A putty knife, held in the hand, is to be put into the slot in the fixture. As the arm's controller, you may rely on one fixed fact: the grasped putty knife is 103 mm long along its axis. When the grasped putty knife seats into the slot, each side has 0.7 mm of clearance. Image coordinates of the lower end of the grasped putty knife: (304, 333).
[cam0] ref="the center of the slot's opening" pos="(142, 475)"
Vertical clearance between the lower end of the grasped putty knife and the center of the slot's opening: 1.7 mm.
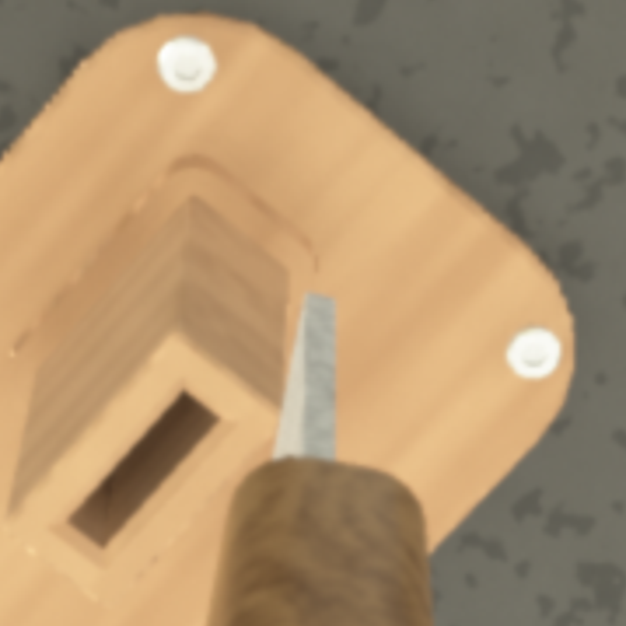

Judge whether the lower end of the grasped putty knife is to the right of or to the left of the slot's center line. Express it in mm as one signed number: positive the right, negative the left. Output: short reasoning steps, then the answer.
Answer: Leading end at (304, 333), slot at (142, 475)
Gap along the axis ≈ 1.7 mm
Pushed straight in, it lands at (304, 323)
Its miss has a component of 150.6 px to the right
Scale that way ≈ 15.17 px/mm
Offset = 150.6 / 15.17 = 9.9 mm
So: 9.9

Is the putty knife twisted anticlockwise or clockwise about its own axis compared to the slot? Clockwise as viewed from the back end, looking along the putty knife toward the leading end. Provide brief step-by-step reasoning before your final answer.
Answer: Across its leading end, its midline runs from (297, 332) to (311, 334)
Matched to the slot, that would run from (299, 329) to (310, 337)
So it's rolled about 30° anticlockwise
So: Anticlockwise

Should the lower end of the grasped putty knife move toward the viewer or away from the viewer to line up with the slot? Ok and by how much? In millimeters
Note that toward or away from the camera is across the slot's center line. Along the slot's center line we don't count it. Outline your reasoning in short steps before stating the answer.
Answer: Leading end at (304, 333), slot at (142, 475)
Gap along the axis ≈ 1.7 mm
Pushed straight in, it lands at (304, 323)
Its miss has a component of 164.8 px toward the viewer
Scale that way ≈ 14.04 px/mm
Offset = 164.8 / 14.04 = 11.7 mm
So: Away, 11.7 mm
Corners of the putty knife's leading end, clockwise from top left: (305, 291), (319, 294), (303, 375), (289, 372)
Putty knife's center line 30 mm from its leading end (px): (301, 526)
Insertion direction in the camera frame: [-0.04, -0.48, 0.87]
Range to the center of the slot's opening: 21.6 cm
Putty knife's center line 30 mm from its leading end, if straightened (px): (301, 526)
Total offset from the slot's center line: 15.4 mm
